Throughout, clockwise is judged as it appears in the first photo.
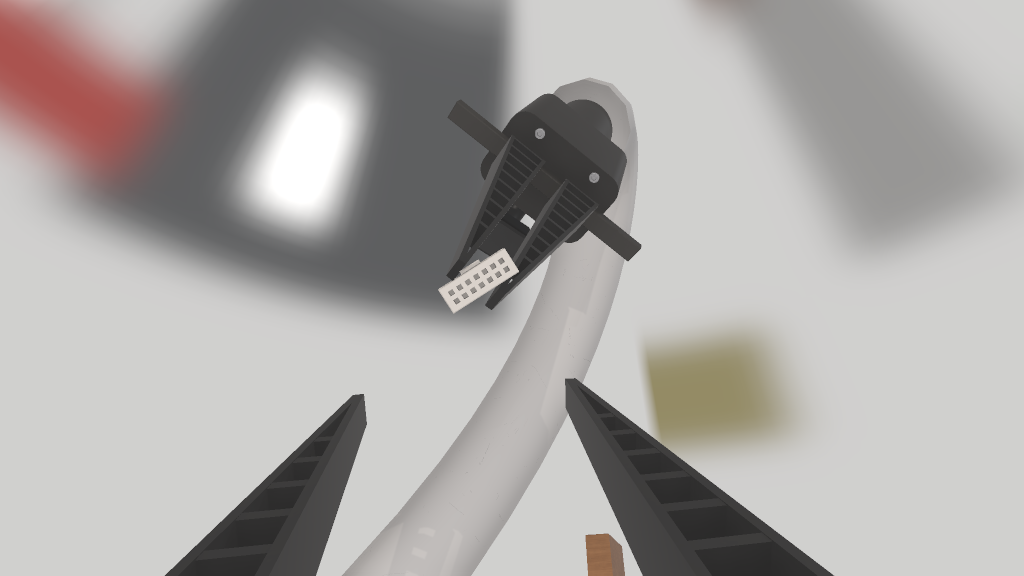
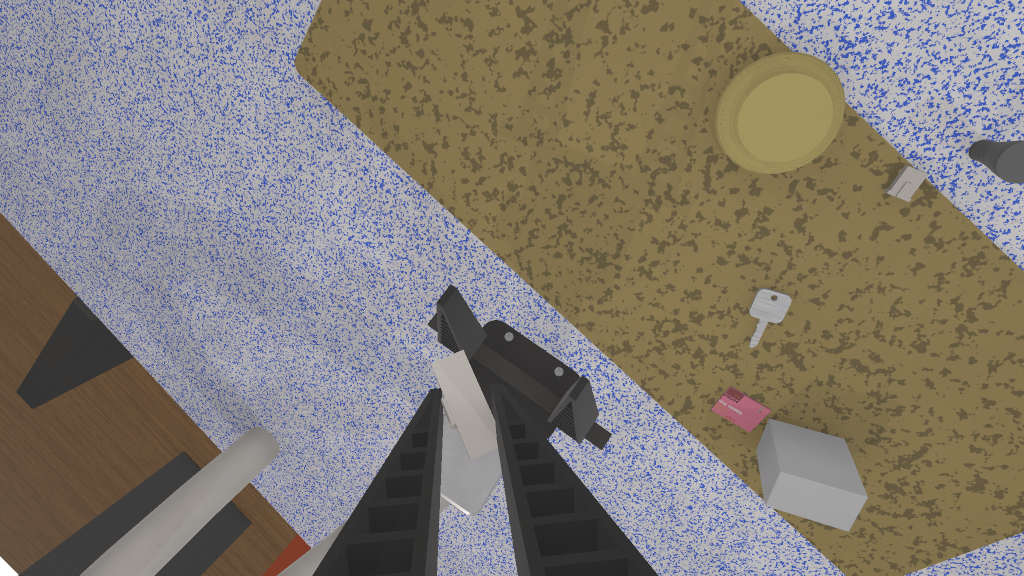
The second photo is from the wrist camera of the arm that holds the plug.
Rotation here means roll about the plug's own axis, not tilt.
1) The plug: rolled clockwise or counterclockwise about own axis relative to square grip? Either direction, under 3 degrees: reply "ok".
Clockwise
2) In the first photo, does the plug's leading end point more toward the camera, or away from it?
Toward
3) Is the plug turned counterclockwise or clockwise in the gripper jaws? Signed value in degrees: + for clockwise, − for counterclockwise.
20
